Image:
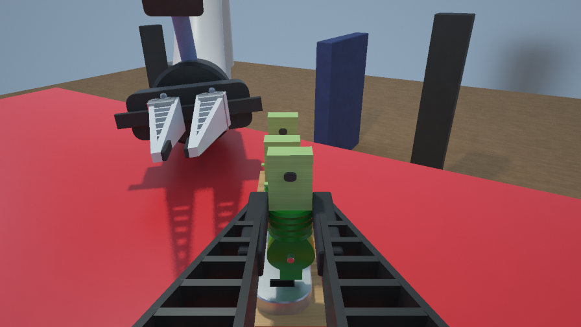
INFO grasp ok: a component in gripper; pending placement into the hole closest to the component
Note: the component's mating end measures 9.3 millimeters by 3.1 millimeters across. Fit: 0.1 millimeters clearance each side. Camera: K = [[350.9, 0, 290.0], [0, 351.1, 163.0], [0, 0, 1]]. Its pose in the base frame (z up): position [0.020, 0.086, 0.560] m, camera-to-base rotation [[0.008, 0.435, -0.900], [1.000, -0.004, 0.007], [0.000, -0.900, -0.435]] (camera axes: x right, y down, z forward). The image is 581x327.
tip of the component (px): [291, 277]
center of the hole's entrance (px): [282, 282]
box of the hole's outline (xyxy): [270, 279, 293, 285]
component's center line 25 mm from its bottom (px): [290, 226]
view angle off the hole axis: 45.5 deg
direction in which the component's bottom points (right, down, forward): [0.01, 0.92, 0.39]
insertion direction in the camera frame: [0.00, 0.90, 0.44]
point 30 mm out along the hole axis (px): [281, 223]
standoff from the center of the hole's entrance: 3 mm
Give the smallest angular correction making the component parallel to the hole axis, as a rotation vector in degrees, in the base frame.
[0, 3, 0]
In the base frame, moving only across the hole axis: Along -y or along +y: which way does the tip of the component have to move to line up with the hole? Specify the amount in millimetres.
-y, 4 mm
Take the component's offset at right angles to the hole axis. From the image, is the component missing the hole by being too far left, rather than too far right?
No
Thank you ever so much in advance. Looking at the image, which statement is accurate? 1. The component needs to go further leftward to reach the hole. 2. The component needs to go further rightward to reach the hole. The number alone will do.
1
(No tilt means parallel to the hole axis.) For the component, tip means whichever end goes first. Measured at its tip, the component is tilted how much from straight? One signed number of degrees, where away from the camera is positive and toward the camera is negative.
-2.6°
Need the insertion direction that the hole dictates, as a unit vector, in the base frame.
[0.00, 0.00, -1.00]
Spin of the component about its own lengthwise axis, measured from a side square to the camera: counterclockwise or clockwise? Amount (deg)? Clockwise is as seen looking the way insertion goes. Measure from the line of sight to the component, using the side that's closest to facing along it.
clockwise, 0.3 deg
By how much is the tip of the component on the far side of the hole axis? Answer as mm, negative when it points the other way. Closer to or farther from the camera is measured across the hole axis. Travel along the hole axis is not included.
0
